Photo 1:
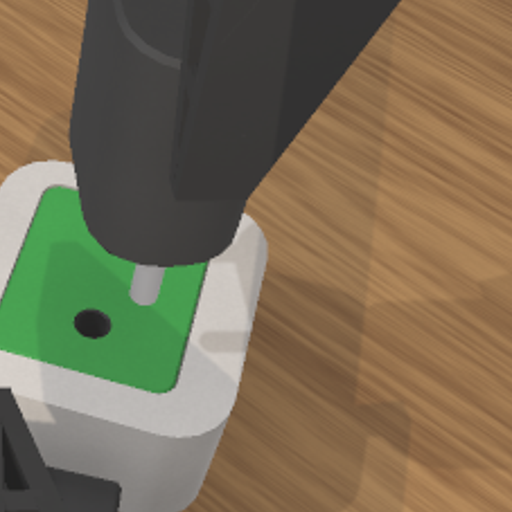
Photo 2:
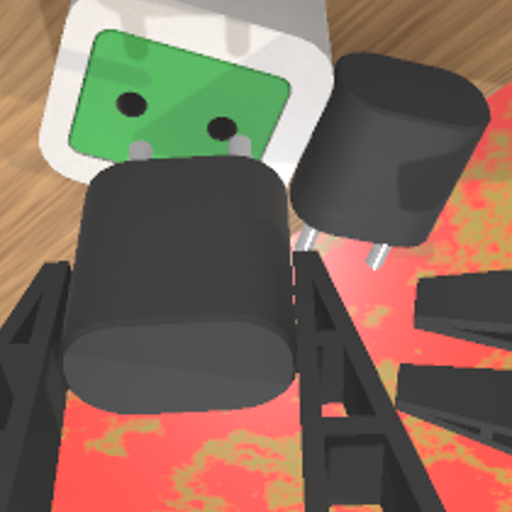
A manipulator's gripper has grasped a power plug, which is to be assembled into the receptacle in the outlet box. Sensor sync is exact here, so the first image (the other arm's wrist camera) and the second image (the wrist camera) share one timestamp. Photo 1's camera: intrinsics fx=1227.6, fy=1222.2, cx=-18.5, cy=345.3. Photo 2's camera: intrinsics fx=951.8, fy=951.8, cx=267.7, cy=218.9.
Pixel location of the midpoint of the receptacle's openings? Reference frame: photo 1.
(106, 282)
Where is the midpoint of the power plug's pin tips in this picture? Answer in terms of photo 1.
(133, 250)
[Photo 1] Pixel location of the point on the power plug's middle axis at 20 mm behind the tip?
(154, 163)
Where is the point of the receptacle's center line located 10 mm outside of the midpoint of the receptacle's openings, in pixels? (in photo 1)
(114, 243)
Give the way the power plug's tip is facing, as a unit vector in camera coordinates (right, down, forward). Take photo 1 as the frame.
[-0.05, 0.58, 0.81]
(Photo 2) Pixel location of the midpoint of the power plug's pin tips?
(190, 144)
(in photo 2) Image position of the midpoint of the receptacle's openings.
(177, 117)
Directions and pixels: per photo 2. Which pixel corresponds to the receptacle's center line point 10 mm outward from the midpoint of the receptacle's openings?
(174, 147)
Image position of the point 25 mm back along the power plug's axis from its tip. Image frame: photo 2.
(185, 235)
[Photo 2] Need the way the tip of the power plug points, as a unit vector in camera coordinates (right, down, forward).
[-0.03, -0.68, 0.73]
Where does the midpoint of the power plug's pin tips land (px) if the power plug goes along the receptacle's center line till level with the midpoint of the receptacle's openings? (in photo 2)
(193, 107)
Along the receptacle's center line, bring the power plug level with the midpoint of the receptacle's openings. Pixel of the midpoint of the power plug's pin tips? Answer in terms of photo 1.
(122, 297)
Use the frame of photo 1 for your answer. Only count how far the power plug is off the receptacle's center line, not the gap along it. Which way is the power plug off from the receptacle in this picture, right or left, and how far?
Right, 3.3 mm
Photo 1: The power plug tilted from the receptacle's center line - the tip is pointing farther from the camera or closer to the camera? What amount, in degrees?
1 degree farther
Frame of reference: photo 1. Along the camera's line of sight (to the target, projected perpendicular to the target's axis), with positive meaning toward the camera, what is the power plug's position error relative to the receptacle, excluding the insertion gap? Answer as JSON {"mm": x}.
{"mm": 2.6}
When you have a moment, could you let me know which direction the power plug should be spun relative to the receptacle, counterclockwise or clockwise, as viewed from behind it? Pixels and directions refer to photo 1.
Clockwise
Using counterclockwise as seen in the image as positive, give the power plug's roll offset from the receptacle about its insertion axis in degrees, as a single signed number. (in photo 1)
22
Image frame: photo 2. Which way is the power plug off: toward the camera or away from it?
Toward the camera, 2.8 mm.
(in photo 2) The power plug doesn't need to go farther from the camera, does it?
Yes, it does.
